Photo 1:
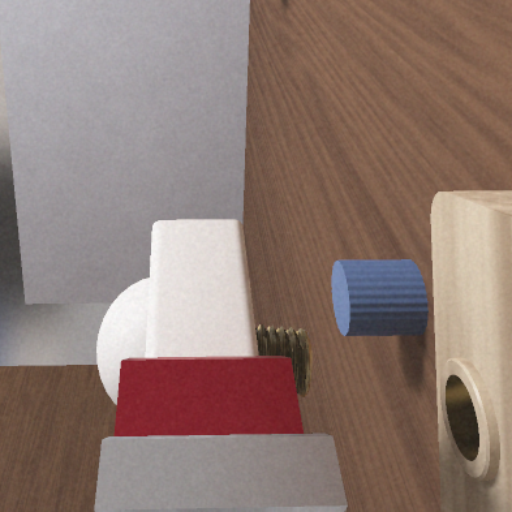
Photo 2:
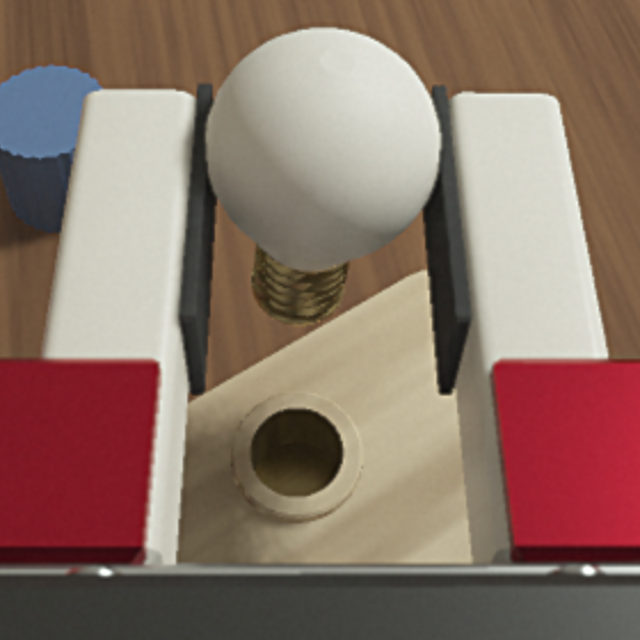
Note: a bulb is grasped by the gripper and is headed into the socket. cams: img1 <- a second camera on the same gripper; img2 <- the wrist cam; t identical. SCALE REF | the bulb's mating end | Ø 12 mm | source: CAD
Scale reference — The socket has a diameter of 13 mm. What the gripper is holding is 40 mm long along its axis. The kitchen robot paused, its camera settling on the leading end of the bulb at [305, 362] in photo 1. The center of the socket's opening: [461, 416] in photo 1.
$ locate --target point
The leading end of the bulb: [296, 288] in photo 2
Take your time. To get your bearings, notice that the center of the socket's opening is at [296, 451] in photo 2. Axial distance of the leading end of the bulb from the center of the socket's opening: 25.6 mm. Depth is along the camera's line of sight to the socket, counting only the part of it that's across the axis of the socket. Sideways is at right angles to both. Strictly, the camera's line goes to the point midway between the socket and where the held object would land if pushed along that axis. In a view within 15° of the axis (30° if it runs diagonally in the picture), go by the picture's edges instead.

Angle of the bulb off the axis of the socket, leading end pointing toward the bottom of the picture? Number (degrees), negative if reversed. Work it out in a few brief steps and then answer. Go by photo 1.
Leading end at [305, 362]
30 mm back along its center line: [149, 345]
If it were straight, that would be at [148, 365]
The difference has a component of 19.3 px toward the top of the picture
At about 5.89 px/mm, that's 19.3 / 5.89 = 3.3 mm
Its tail end leans asin(3.3 / 30) = 6° that way, so its leading end points toward the bottom of the picture
Answer: 6

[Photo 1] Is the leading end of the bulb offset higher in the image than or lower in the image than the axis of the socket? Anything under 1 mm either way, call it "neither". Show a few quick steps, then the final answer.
Leading end at [305, 362], socket at [461, 416]
Gap along the axis ≈ 25.6 mm
Pushed straight in, it lands at [438, 361]
Its miss has a component of 56.5 px toward the top of the picture
Scale that way ≈ 6.36 px/mm
Offset = 56.5 / 6.36 = 8.9 mm
Answer: higher

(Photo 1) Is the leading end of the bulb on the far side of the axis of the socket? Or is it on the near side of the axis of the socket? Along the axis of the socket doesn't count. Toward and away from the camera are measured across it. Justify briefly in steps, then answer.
Photo 1: leading end at [305, 362], socket at [461, 416]
Photo 2: leading end at [296, 288], socket at [296, 451]
Let g be the gap along the axis, d the offset away from photo 1's camera, and s the offset downward in photo 1
s ≈ -8.9 mm
In photo 1 it looks 25.9 mm out along the axis: 0.93 g + 0.37 d + 0.01 s = 25.9
In photo 2 it looks -0.4 mm across the axis (right is positive): -0.86 d - 0.52 s = -0.4
Solving: g = 25.6 mm, d = 5.8 mm
Answer: far side
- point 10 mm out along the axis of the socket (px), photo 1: [405, 417]
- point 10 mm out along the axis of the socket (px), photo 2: [297, 420]
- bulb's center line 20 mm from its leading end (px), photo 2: [315, 187]
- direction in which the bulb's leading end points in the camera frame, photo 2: [-0.12, 0.69, 0.71]
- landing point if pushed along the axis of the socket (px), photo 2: [295, 381]

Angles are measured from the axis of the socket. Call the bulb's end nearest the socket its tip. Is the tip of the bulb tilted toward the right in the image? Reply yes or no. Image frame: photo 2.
no

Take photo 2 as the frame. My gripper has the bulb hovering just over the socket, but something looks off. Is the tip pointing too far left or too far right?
Too far left.
